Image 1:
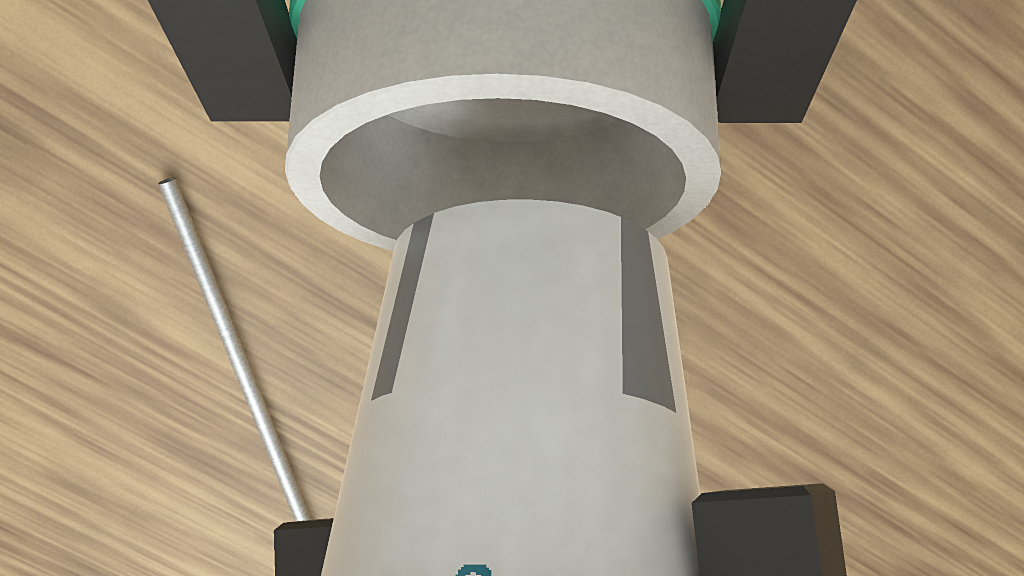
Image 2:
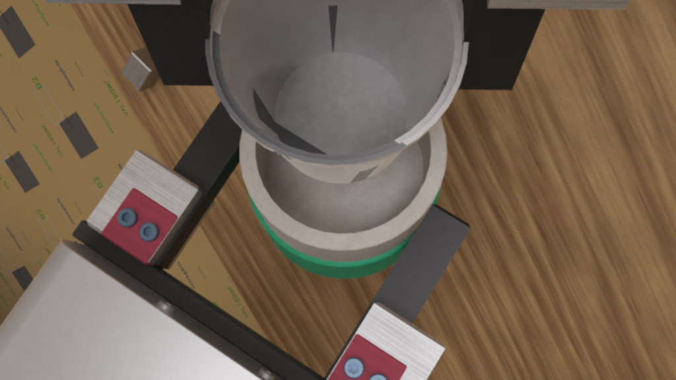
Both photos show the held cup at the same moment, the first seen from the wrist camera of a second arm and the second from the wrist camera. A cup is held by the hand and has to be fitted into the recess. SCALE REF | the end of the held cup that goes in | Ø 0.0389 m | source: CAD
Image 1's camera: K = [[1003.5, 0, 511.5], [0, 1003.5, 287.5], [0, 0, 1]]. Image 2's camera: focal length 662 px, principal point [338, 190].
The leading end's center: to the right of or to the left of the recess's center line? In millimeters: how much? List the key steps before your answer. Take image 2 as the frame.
Leading end at [340, 115], recess at [343, 147]
Gap along the axis ≈ 9.0 mm
Pushed straight in, it lands at [341, 126]
Its miss has a component of 1.2 px to the left
Scale that way ≈ 3.43 px/mm
Offset = 1.2 / 3.43 = 0.3 mm
So: Left, 0.3 mm
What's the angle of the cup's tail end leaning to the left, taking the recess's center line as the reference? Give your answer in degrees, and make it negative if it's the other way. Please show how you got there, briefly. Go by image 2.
Leading end at [340, 115]
50 mm back along its center line: [336, 43]
If it were straight, that would be at [337, 27]
The difference has a component of 1.6 px to the left
At about 4.85 px/mm, that's 1.6 / 4.85 = 0.3 mm
Its tail end leans asin(0.3 / 50) = 0° that way
So: 0
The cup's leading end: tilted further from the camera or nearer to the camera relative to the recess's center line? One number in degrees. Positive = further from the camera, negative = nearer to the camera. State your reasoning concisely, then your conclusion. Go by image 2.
If it were straight, the cup would be seen about 21° from end-on
It's seen about 17° from end-on
Its tail end leans 21 - 17 = 4° nearer to the camera, so its leading end points further from the camera
So: 4
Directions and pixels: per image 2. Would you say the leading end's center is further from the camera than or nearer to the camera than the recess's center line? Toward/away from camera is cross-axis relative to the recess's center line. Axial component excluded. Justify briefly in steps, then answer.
Image 2: leading end at [340, 115], recess at [343, 147]
Image 1: leading end at [530, 263], recess at [503, 190]
Let g be the gap along the axis, d the offset away from image 2's camera, and s the offset to the right in image 2
s ≈ -0.4 mm
In image 2 it looks 8.9 mm out along the axis: 0.32 g + 0.95 d = 8.9
In image 1 it looks 10.3 mm out along the axis: 0.91 g + 0.34 d + 0.25 s = 10.3
Solving: g = 9.1 mm, d = 6.3 mm
So: Further
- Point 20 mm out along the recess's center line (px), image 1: [500, 326]
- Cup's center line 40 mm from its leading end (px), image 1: [518, 549]
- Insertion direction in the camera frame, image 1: [0.01, -0.94, 0.33]
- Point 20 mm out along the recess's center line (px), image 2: [342, 123]
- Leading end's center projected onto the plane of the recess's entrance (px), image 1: [530, 205]
